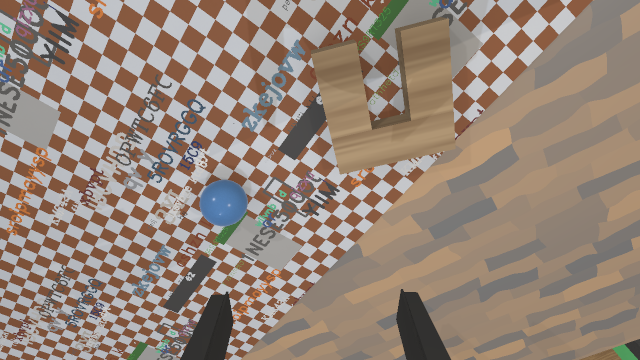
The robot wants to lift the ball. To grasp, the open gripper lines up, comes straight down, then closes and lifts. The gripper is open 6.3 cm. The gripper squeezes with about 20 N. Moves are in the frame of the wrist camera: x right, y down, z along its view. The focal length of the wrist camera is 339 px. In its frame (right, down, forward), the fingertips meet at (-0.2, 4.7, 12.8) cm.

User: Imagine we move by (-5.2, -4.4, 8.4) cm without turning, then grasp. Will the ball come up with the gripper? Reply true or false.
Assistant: false

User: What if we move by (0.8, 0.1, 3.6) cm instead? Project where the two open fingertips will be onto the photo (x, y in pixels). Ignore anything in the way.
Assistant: (267, 280) and (398, 279)

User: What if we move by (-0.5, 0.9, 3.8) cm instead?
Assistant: (240, 295) and (369, 293)

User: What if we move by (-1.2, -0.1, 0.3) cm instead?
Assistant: (201, 300) and (365, 298)

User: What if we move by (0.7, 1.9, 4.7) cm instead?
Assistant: (268, 310) and (390, 308)

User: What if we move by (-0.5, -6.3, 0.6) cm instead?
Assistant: (221, 140) and (381, 139)

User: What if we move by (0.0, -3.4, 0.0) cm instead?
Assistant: (231, 217) and (398, 215)
